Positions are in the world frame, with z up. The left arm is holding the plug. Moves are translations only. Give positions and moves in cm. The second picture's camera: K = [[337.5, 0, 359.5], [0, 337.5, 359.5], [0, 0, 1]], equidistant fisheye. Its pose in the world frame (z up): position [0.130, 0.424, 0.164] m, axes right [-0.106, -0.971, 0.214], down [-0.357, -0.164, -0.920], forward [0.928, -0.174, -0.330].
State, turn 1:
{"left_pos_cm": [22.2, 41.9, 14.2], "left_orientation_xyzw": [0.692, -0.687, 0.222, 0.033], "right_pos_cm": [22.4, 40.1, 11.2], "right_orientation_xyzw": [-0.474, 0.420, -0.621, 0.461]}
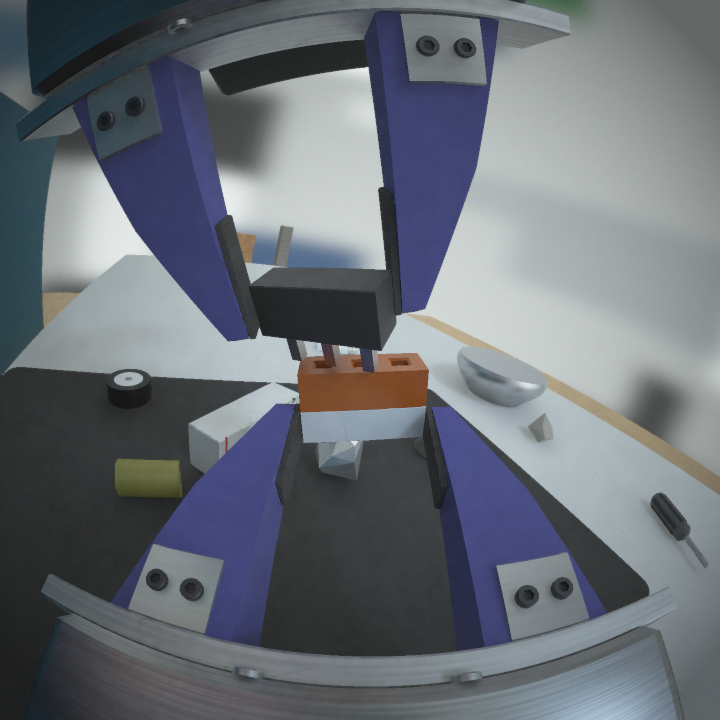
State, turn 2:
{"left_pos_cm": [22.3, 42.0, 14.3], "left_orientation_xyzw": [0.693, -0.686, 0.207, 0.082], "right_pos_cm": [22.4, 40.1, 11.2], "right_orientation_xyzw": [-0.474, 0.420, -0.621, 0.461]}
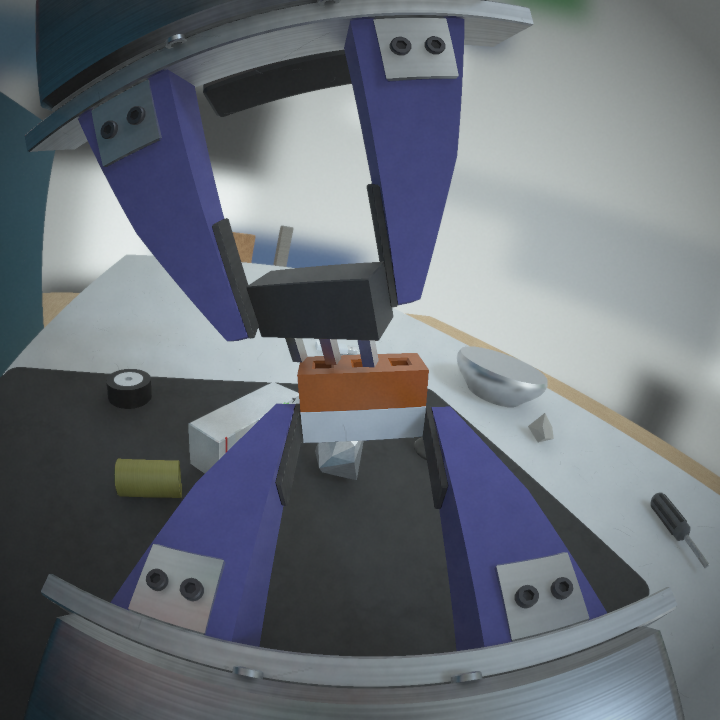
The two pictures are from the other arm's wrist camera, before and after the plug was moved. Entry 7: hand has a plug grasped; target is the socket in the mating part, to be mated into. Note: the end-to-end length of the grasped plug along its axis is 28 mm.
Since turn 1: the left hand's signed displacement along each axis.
[0.1, 0.1, 0.1]

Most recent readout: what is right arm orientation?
[-0.474, 0.420, -0.621, 0.461]
